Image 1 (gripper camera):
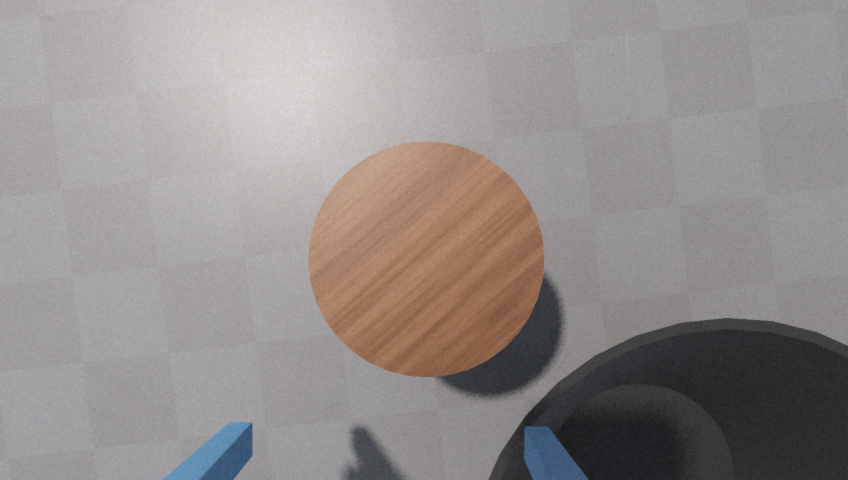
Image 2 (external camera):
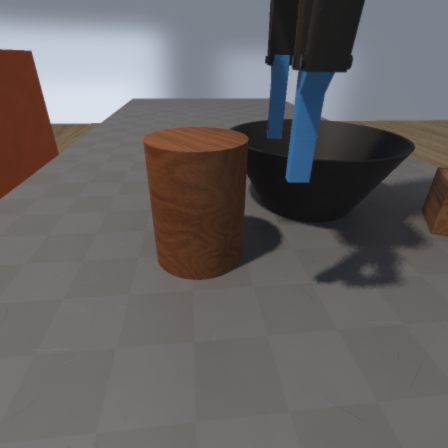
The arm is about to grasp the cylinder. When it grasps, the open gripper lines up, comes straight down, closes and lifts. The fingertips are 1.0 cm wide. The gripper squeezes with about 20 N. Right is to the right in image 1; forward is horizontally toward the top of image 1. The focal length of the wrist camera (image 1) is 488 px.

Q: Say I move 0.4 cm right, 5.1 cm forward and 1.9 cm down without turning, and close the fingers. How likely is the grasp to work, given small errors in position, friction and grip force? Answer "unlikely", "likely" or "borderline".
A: borderline

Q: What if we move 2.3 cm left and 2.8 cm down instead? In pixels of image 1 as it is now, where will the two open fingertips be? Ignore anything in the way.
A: [214, 405] and [441, 408]

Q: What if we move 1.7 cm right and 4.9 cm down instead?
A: [339, 386] and [541, 389]

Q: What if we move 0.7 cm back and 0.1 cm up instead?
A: [251, 464] and [524, 468]

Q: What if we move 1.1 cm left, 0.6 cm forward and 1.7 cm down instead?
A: [237, 399] and [479, 402]

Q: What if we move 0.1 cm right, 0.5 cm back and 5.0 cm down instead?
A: [300, 398] and [501, 401]

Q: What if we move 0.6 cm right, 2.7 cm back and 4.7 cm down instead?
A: [312, 459] and [516, 462]

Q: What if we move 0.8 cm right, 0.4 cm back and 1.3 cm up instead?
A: [266, 475] and [565, 479]

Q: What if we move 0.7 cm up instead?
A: [242, 451] and [529, 455]
